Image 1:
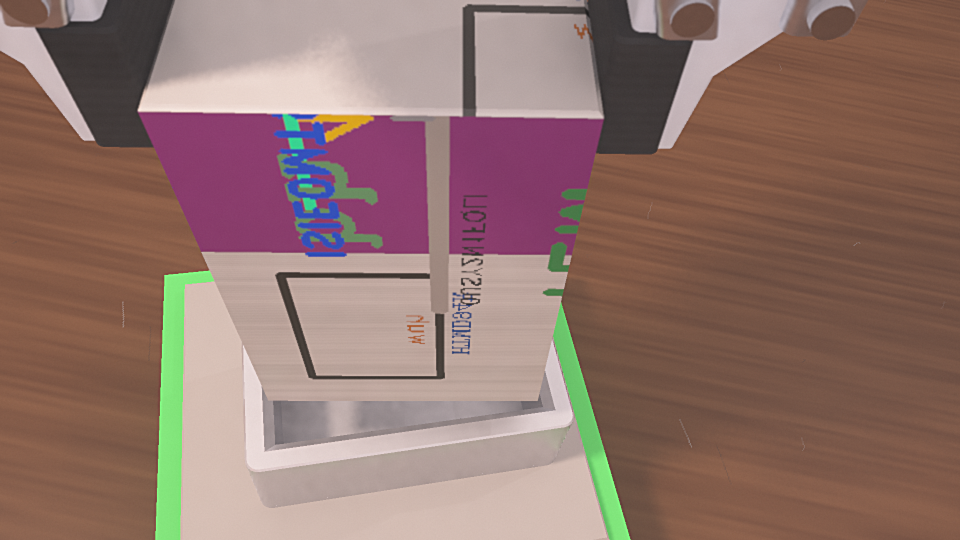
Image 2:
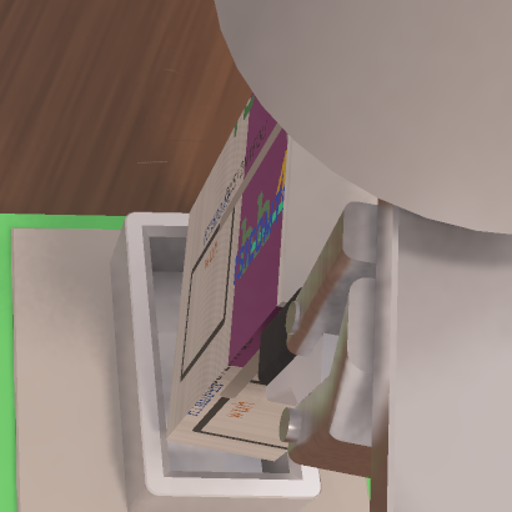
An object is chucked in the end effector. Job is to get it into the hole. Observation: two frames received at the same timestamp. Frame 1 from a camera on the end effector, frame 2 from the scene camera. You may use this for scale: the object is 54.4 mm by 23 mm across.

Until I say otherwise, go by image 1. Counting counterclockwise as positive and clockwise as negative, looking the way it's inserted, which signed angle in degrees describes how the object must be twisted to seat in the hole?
10°
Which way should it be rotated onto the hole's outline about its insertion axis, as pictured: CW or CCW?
CCW
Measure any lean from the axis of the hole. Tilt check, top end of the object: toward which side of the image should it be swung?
Right
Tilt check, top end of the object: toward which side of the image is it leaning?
Left
